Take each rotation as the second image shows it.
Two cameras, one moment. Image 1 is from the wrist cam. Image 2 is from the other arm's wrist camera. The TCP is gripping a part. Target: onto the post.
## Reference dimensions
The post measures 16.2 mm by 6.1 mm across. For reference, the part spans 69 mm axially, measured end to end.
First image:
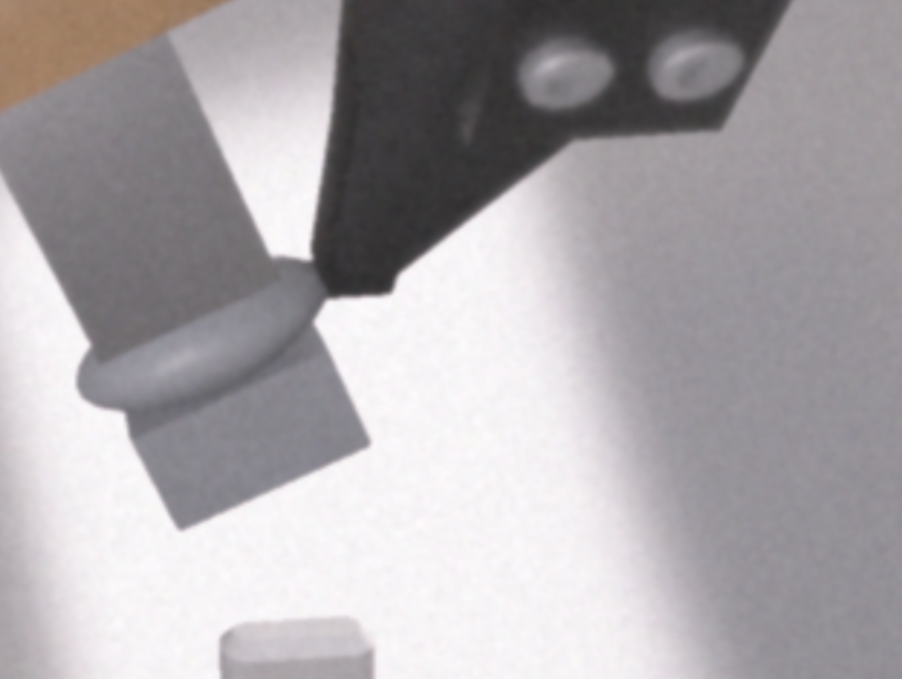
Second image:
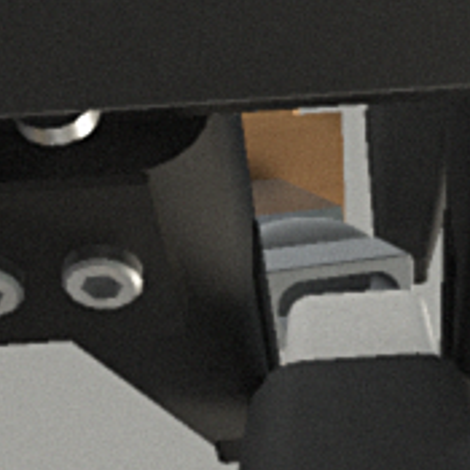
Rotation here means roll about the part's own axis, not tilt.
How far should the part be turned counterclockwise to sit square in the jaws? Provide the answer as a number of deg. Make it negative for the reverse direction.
2
